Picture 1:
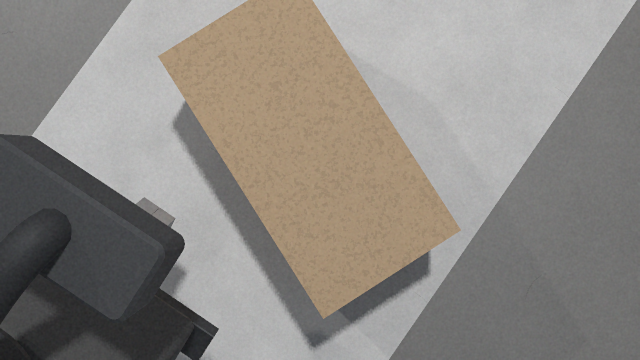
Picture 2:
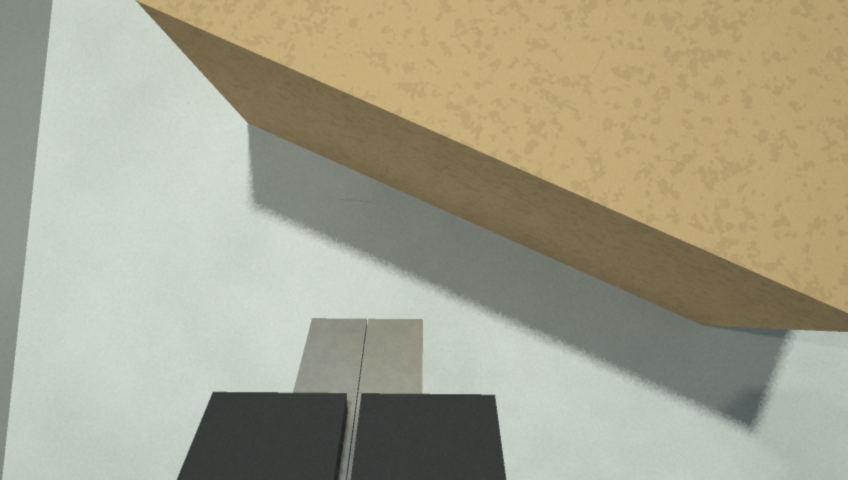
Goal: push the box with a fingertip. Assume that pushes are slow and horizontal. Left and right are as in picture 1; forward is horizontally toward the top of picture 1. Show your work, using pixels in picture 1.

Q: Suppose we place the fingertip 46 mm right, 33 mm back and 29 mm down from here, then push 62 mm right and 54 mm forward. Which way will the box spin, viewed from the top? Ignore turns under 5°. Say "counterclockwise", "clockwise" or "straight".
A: Center of mass: [309, 150]
Path: [247, 268] to [349, 179]
Looking along the push, its line passes 31 mm right of the center of mass.
Pushing on the right turns it counterclockwise.
Answer: counterclockwise
